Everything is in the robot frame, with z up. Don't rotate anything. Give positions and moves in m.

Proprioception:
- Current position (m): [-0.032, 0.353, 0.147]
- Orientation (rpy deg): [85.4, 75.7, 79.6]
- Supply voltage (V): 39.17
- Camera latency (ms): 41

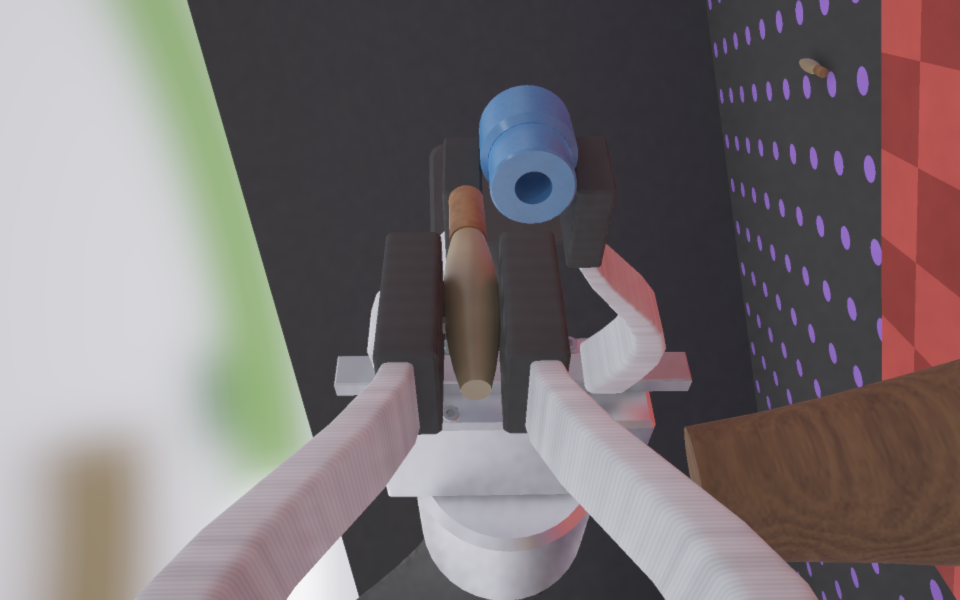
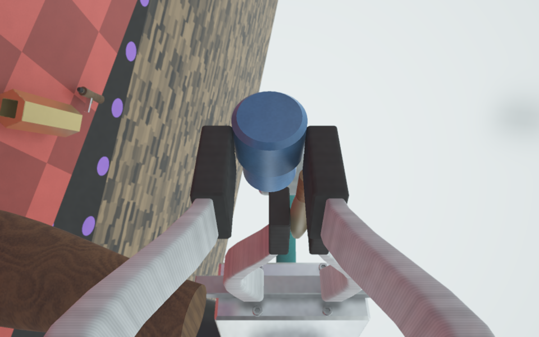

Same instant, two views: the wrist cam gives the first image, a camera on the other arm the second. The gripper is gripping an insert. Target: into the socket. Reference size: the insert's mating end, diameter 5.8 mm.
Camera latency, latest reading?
41 ms

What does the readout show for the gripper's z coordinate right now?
0.147 m
